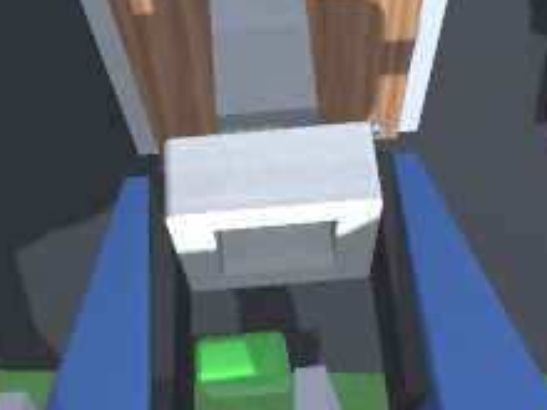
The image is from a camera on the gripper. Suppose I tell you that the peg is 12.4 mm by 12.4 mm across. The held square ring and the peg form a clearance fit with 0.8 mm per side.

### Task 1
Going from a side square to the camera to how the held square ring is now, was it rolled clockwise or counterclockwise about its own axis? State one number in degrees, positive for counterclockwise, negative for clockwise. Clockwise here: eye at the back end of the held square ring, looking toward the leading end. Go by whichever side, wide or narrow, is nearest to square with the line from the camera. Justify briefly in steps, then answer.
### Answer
Across its leading end, its midline runs from (177, 185) to (364, 169)
Square to the camera, that would run from (177, 185) to (364, 169)
So it's rolled about 0°
=> 0
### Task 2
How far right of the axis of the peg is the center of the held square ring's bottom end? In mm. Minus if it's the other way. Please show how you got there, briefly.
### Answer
Leading end at (270, 177), peg at (269, 137)
Gap along the axis ≈ 6.1 mm
Pushed straight on, it lands at (267, 134)
Its miss has a component of 1.9 px left
Scale that way ≈ 7.83 px/mm
Offset = 1.9 / 7.83 = 0.2 mm
=> -0.2
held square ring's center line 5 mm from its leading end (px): (273, 213)
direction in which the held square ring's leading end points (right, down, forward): [-0.07, -0.89, 0.46]
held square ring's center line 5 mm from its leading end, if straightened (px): (273, 213)
